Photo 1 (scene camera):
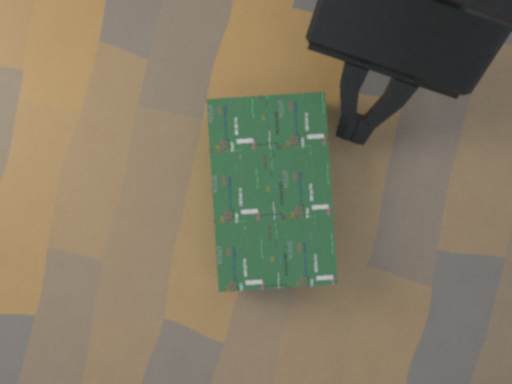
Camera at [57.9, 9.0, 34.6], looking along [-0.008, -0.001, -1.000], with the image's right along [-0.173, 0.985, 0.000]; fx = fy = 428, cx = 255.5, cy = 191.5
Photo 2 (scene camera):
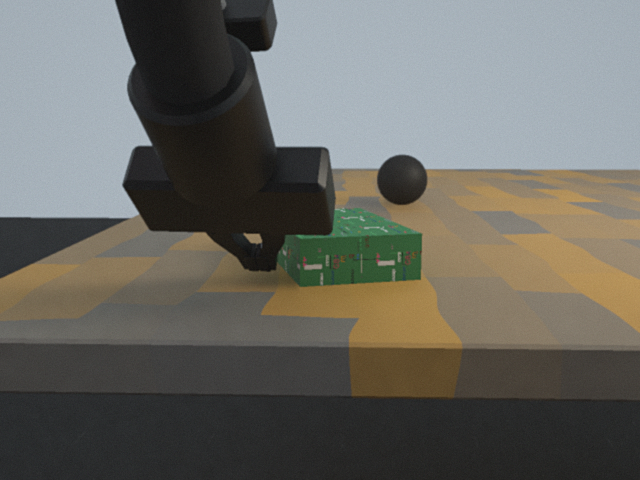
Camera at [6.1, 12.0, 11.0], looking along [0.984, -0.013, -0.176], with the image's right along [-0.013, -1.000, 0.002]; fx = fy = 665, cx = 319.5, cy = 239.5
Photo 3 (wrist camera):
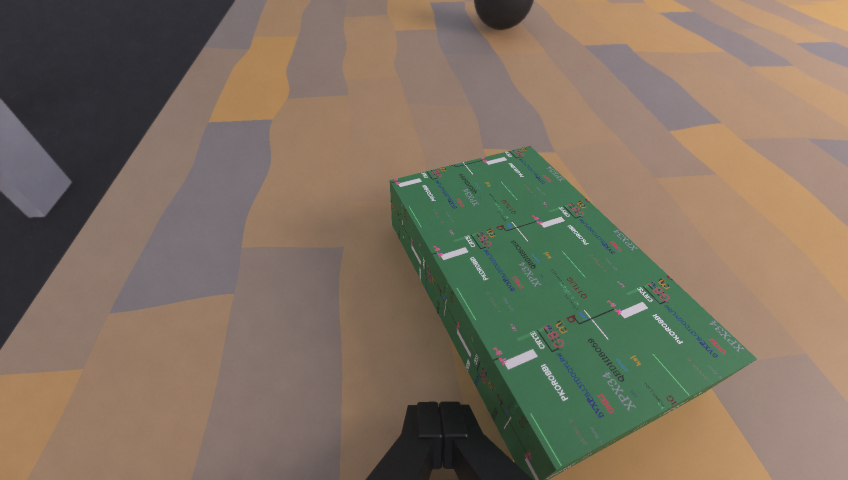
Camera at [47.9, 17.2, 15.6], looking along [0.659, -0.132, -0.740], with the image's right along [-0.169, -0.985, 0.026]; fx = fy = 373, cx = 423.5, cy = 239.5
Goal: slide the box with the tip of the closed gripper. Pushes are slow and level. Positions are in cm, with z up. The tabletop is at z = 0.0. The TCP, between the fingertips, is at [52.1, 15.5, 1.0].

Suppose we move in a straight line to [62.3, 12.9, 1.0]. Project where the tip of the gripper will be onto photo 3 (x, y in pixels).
[448, 219]

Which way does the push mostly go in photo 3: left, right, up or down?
up

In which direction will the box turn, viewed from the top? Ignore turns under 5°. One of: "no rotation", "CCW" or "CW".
CW
